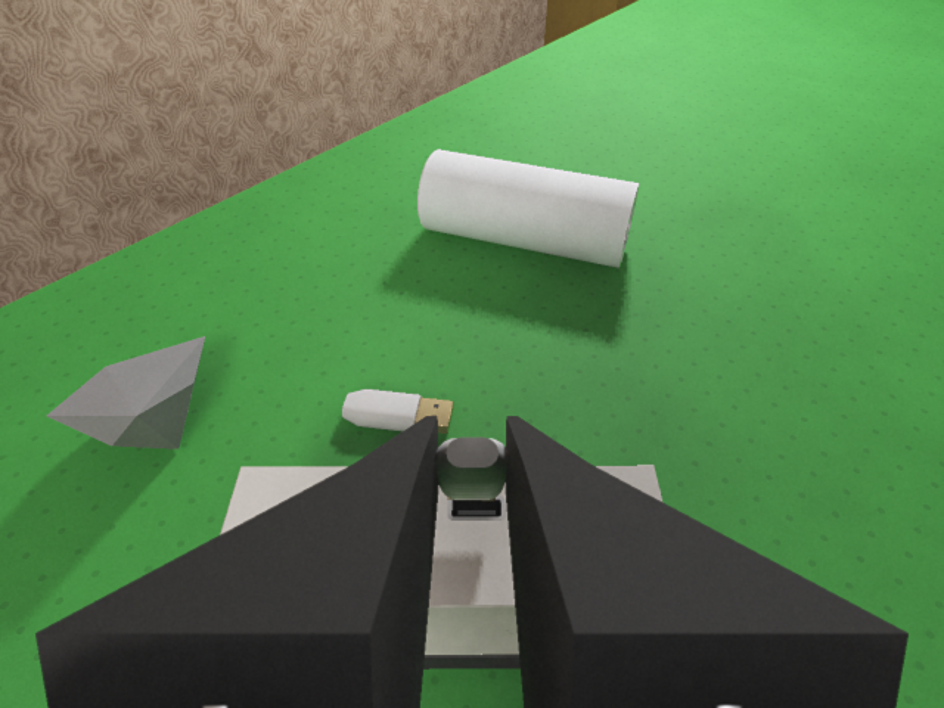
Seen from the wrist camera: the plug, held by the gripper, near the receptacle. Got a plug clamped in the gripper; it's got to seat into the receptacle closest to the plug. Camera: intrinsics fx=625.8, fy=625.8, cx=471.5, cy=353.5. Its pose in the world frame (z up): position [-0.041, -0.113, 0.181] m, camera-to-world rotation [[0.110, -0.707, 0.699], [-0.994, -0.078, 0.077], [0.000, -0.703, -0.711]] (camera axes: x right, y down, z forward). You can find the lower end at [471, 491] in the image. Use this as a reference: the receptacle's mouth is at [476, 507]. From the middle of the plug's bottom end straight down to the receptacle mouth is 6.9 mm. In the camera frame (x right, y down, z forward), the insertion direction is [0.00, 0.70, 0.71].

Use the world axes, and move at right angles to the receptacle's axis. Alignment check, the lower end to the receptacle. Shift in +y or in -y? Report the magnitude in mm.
-y, 1.4 mm
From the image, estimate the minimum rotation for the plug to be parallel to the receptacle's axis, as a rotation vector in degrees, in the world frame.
[-3, 21, 0]
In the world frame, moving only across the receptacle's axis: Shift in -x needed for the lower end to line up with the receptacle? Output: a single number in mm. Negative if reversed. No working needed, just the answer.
0.3
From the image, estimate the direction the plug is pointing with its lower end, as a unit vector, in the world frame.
[0.36, 0.05, -0.93]
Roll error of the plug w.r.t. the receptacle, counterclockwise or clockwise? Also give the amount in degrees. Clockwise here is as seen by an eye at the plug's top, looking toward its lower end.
Clockwise, 0.2 degrees
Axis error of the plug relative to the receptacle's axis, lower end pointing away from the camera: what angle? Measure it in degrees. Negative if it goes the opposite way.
21.6
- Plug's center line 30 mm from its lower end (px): [472, 463]
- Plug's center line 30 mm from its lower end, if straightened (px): [471, 413]
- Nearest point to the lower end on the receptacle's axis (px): [476, 493]
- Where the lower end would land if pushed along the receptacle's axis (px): [471, 506]
